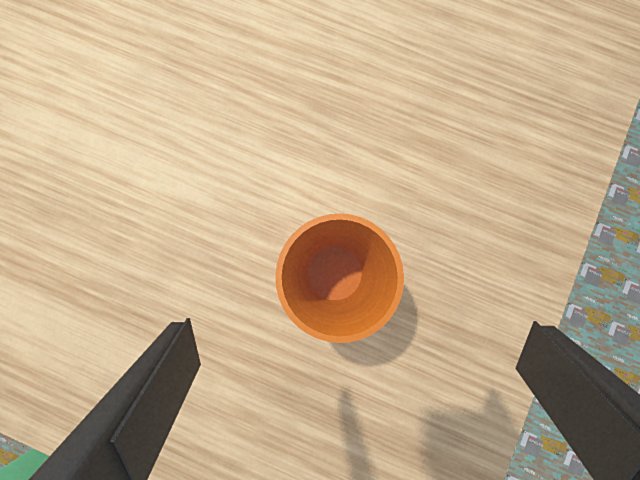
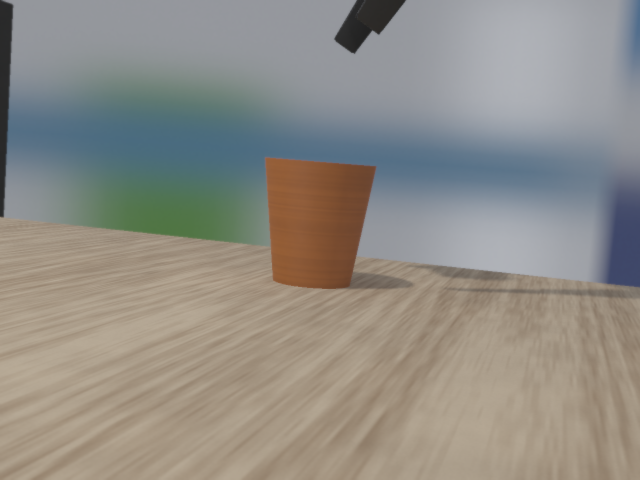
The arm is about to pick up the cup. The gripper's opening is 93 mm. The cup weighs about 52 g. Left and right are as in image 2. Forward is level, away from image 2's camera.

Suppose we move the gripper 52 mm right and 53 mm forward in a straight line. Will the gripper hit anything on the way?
No.
